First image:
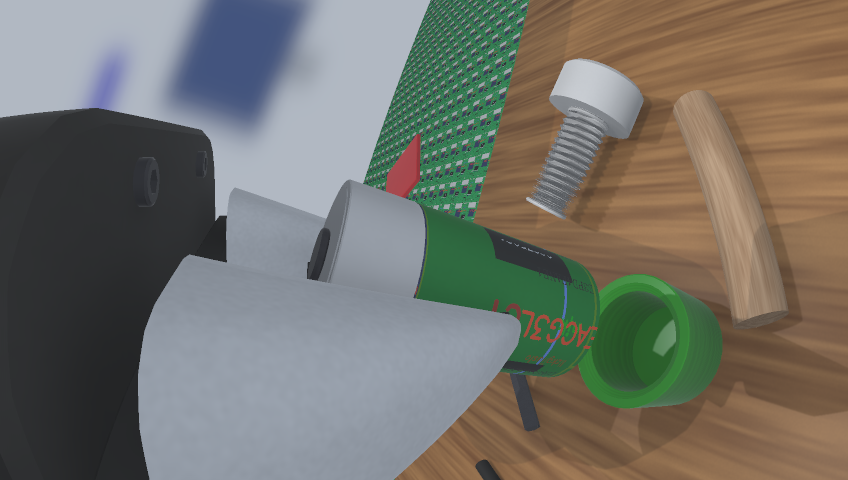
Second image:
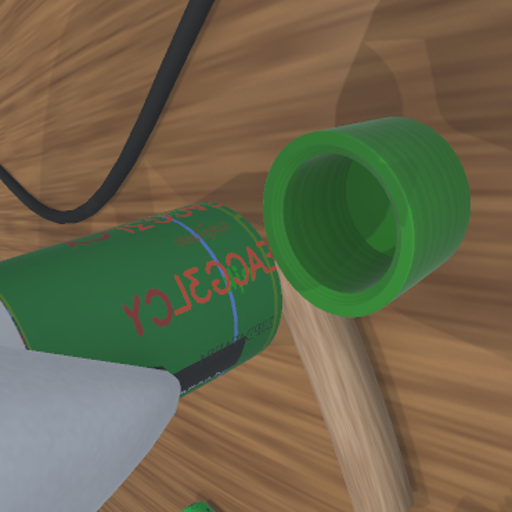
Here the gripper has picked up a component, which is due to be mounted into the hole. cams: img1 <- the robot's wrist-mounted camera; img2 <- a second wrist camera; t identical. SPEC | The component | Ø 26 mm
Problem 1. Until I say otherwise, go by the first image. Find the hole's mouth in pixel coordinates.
(627, 340)
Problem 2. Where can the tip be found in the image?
(554, 317)
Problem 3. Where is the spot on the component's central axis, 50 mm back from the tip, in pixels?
(322, 256)
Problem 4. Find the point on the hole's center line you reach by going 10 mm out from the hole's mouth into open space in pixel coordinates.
(608, 335)
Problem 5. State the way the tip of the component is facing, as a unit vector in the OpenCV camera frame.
[0.88, 0.28, 0.37]
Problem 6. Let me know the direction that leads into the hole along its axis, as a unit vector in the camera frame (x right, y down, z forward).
[0.86, 0.29, 0.42]
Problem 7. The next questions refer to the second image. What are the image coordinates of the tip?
(219, 282)
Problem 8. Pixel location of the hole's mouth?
(330, 227)
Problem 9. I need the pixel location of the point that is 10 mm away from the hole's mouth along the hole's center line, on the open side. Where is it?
(300, 240)
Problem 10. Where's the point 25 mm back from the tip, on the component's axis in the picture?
(88, 336)
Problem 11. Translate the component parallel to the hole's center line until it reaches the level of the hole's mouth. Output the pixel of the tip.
(332, 233)
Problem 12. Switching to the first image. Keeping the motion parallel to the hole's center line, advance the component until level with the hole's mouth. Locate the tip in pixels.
(628, 335)
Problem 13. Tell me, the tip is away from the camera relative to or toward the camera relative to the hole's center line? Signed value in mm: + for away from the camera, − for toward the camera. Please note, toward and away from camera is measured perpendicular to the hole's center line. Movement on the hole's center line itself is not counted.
0.2
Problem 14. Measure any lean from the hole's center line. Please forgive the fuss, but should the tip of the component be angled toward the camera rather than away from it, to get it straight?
No
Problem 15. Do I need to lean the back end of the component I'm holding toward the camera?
Yes.
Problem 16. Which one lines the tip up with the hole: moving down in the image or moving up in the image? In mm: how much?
Down, 1.2 mm
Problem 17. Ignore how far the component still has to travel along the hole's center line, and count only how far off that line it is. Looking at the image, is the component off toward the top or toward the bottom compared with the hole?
It's off toward the top of the image.
